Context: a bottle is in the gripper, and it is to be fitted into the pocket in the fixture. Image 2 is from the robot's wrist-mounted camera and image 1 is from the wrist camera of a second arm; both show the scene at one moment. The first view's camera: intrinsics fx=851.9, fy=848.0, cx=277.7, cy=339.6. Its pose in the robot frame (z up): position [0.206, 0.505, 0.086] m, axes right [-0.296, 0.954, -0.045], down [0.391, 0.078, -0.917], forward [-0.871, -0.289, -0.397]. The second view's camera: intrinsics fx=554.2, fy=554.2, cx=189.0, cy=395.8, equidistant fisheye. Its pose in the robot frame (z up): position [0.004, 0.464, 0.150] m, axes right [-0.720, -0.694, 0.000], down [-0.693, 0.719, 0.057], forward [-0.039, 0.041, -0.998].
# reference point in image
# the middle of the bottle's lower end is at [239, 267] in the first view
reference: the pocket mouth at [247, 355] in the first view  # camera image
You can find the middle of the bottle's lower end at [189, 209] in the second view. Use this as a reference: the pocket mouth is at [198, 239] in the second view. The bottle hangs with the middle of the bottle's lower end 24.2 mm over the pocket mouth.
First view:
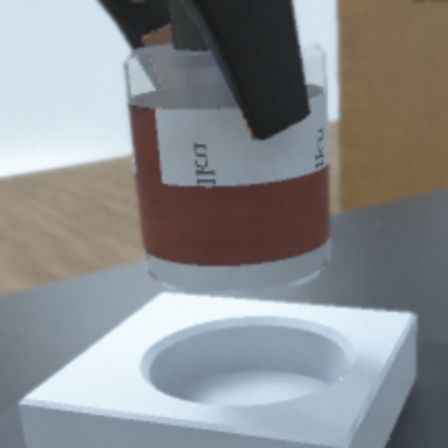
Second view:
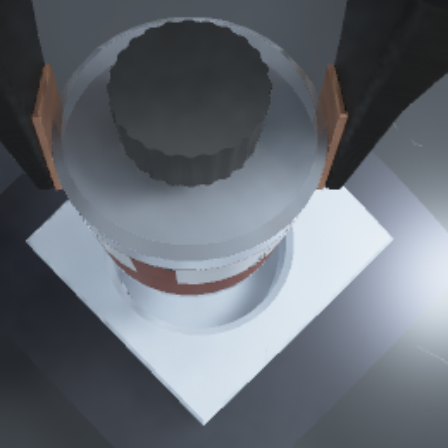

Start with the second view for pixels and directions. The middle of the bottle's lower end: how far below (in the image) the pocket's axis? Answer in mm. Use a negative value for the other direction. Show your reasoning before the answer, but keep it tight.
Leading end at [189, 209], pocket at [198, 239]
Gap along the axis ≈ 24.2 mm
Pushed straight in, it lands at [189, 233]
Its miss has a component of 6.4 px toward the top of the picture
Scale that way ≈ 3.48 px/mm
Offset = 6.4 / 3.48 = 1.8 mm
Answer: -1.8

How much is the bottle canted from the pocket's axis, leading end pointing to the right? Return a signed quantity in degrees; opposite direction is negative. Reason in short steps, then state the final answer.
Leading end at [189, 209]
50 mm back along its center line: [189, 118]
If it were straight, that would be at [189, 118]
The difference has a component of 0.1 px to the right
At about 6.81 px/mm, that's 0.1 / 6.81 = 0.0 mm
Its upper end leans asin(0.0 / 50) = 0° that way
Answer: 0
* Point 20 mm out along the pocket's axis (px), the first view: [242, 279]
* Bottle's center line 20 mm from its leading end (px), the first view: [233, 182]
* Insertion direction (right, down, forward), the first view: [0.04, 0.92, 0.40]
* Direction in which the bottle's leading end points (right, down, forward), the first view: [0.05, 0.92, 0.40]
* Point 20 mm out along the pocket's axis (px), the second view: [200, 221]
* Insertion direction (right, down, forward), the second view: [0.00, -0.06, 1.00]
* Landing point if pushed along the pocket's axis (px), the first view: [245, 361]

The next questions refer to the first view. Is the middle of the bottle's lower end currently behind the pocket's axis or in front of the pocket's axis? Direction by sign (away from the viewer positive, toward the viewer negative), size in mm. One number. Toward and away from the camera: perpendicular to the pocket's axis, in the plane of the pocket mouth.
-3.1

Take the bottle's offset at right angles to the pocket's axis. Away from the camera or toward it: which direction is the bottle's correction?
Away from the camera.
